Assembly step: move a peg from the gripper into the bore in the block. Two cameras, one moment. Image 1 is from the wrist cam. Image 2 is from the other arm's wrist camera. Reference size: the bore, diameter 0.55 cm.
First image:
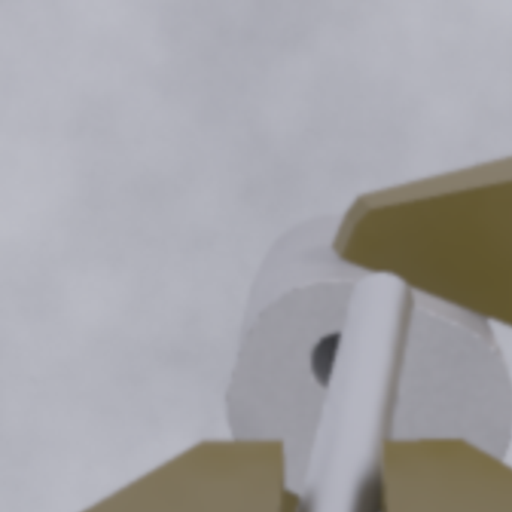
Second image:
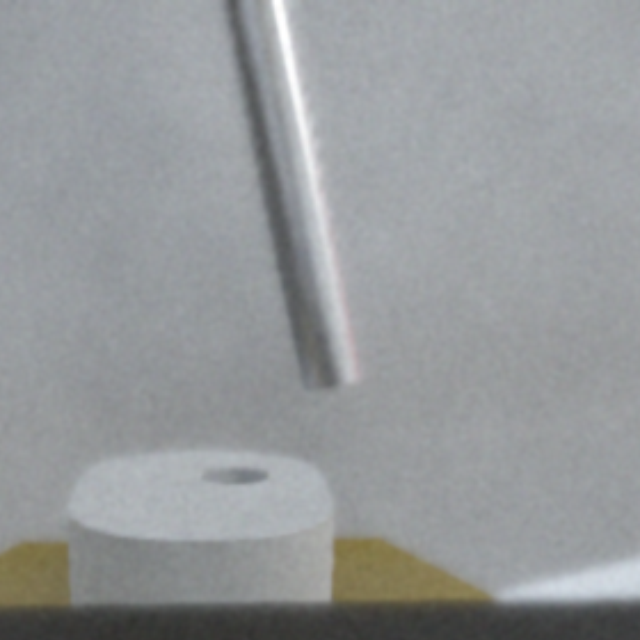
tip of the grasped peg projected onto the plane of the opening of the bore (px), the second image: [330, 475]
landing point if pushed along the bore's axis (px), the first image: [379, 283]
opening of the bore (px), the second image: [234, 475]
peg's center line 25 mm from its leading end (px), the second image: [263, 43]
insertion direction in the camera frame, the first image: [-0.03, -0.34, 0.94]
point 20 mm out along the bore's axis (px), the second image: [234, 216]
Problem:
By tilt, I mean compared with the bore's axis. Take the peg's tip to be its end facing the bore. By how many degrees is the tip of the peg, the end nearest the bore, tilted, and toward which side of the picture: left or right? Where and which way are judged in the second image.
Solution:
13° to the right
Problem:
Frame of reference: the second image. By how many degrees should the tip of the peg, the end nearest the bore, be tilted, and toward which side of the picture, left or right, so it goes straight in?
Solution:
13° to the left
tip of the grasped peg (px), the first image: [382, 303]
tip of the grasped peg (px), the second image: [332, 381]
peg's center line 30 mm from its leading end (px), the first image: [343, 491]
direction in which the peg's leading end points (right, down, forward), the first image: [0.09, -0.52, 0.85]
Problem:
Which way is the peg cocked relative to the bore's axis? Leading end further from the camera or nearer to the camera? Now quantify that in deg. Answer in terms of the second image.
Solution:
nearer, 1°
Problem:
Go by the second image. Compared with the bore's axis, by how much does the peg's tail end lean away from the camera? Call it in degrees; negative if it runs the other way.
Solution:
1
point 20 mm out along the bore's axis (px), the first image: [343, 431]
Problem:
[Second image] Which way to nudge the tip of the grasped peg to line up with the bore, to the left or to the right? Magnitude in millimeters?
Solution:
left, 7.8 mm
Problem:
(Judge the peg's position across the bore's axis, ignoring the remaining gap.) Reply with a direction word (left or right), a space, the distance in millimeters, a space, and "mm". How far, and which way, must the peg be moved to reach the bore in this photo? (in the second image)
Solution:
left 7.8 mm
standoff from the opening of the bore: 7.6 mm
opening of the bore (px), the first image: [341, 363]
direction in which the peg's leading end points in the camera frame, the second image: [0.23, 0.92, 0.32]
